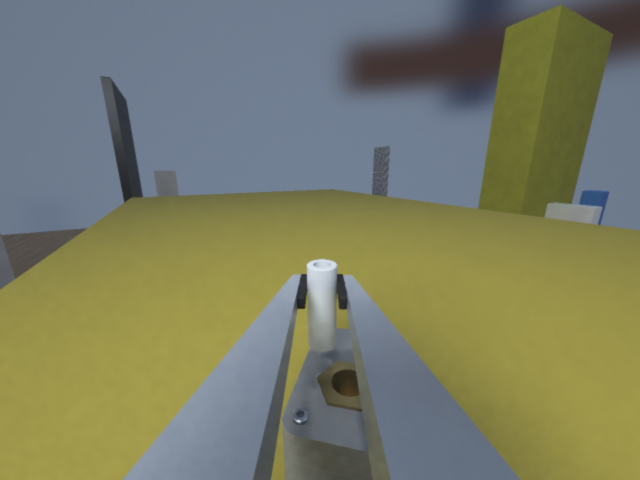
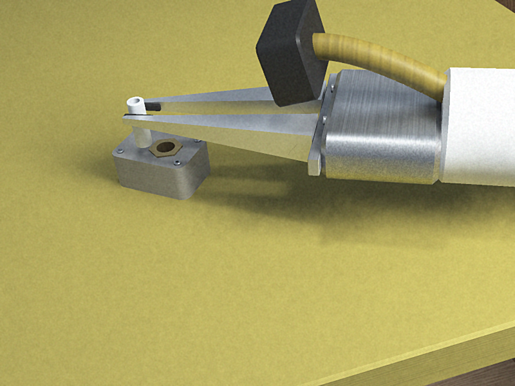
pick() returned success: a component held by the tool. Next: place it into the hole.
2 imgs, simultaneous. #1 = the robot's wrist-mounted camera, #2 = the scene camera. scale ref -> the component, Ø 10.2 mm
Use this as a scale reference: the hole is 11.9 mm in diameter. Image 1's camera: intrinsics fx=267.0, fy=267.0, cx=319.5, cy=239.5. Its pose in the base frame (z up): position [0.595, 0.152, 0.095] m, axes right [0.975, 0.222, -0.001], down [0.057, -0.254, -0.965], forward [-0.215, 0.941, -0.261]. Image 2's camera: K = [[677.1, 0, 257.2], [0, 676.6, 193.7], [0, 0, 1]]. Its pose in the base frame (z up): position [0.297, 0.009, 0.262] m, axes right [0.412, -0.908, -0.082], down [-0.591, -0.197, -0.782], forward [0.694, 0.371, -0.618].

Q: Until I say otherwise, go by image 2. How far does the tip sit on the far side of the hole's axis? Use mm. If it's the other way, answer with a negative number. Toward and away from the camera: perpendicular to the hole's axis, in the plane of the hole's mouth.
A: -4.1
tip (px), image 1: [322, 342]
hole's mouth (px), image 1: [348, 382]
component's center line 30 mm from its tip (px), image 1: [322, 264]
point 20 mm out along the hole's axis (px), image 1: [350, 330]
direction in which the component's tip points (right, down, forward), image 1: [0.00, 0.97, 0.26]
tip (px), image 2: [144, 143]
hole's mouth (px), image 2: [165, 147]
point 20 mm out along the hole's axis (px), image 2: [160, 120]
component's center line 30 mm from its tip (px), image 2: [134, 101]
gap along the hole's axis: 8.4 mm
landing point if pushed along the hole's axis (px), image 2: [146, 154]
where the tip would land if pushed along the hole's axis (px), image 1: [321, 362]
